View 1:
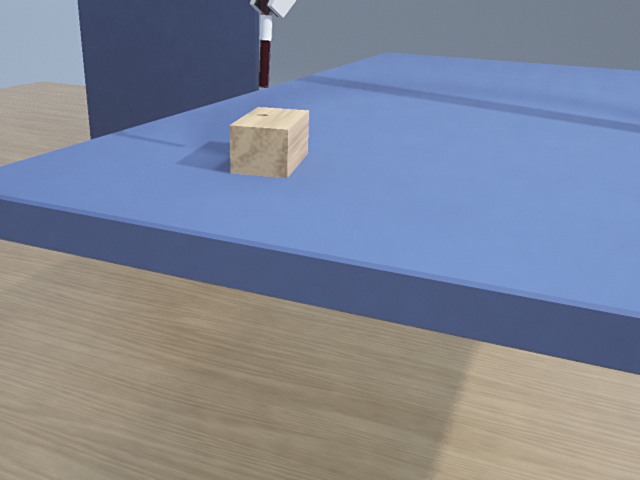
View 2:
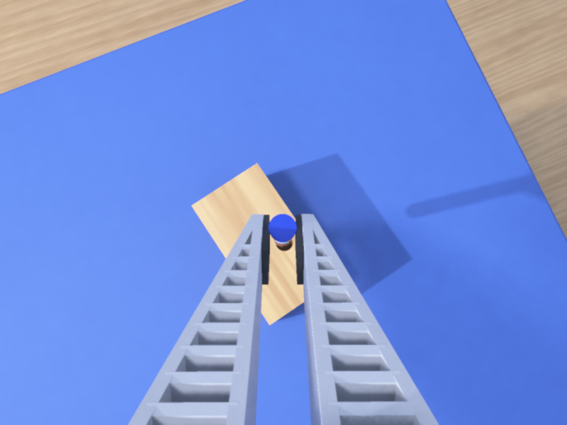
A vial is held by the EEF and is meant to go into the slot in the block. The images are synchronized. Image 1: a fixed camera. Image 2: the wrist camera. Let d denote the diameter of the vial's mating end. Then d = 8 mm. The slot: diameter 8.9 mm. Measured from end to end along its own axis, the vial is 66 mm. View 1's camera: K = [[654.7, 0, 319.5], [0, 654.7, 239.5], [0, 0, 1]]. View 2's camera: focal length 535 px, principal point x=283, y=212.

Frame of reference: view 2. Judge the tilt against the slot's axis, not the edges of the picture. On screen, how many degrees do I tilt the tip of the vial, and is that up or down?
3°, down
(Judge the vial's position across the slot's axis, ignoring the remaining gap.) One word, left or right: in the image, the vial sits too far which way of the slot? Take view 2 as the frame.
left
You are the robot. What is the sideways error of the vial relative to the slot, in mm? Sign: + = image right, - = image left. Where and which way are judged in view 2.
-1.0 mm
